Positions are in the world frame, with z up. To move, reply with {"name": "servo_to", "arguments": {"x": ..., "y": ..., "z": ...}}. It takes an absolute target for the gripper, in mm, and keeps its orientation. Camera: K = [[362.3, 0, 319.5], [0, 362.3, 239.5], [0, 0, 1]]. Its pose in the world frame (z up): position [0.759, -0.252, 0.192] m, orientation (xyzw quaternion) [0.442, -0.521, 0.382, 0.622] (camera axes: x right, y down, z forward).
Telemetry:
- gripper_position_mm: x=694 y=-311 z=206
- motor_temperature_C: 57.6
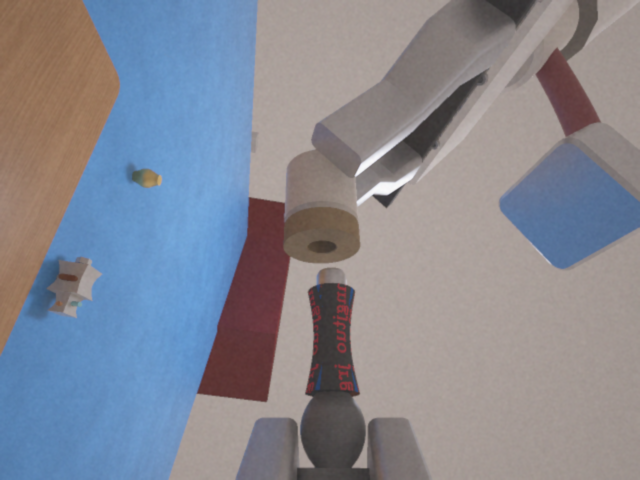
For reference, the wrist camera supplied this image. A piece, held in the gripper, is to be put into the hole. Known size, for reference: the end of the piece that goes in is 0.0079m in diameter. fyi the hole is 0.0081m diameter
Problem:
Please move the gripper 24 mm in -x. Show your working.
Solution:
Now at x=694 y=-311 z=206
Move by x=-24 y=0 z=0
x: 694 - 24 = 670
y: -311 + 0 = -311
z: 206 + 0 = 206
=> {"name": "servo_to", "arguments": {"x": 670, "y": -311, "z": 206}}
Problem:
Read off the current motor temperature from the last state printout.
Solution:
57.6 C
